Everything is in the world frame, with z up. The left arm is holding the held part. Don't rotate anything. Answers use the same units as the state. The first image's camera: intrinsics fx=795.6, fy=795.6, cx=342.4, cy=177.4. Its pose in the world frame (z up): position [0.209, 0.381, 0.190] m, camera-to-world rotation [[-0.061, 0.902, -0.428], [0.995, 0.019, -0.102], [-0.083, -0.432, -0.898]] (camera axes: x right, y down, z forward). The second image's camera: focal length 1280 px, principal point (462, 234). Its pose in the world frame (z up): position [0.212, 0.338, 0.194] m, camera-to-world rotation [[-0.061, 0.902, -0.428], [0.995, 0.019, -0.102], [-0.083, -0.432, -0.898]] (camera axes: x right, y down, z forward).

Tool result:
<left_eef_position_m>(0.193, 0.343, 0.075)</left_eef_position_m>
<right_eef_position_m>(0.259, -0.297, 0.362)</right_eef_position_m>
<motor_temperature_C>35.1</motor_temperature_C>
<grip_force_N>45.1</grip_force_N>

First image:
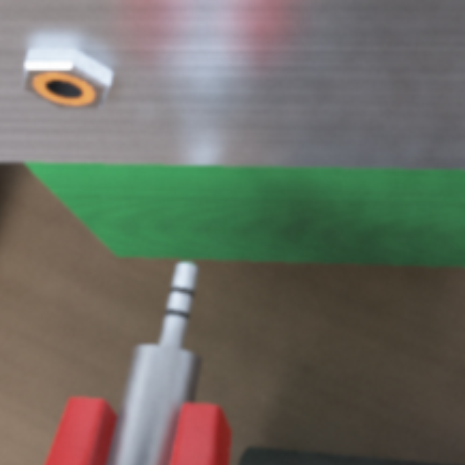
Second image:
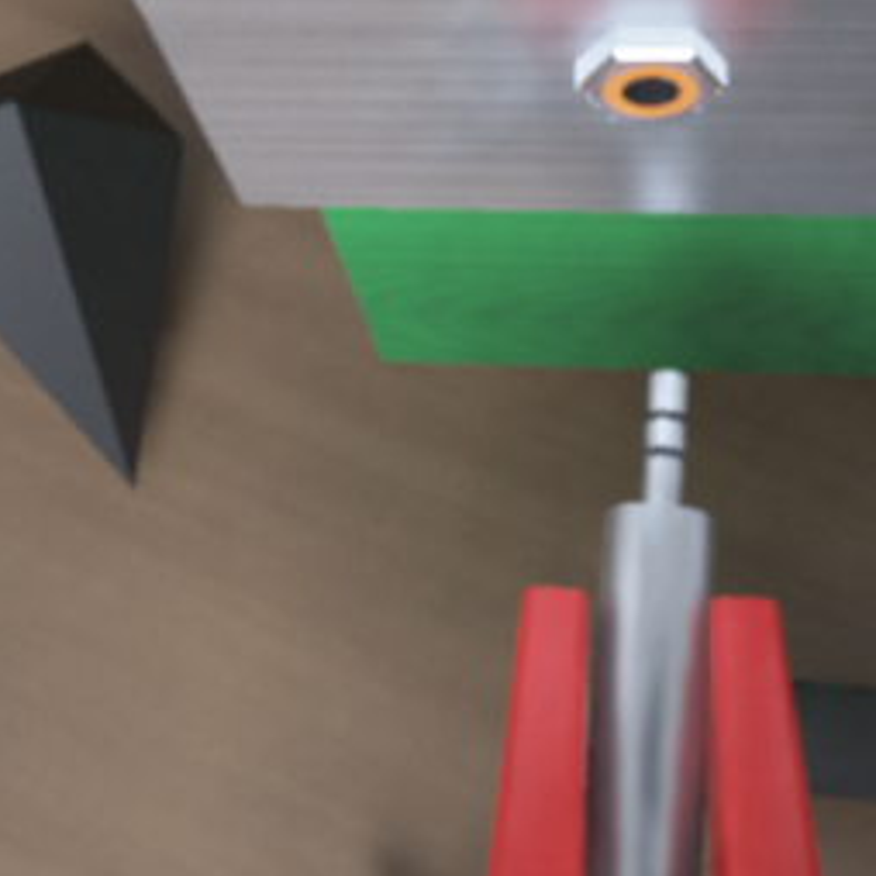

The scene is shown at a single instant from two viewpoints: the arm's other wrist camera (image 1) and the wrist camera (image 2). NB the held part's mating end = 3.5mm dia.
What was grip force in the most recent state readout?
45.1 N
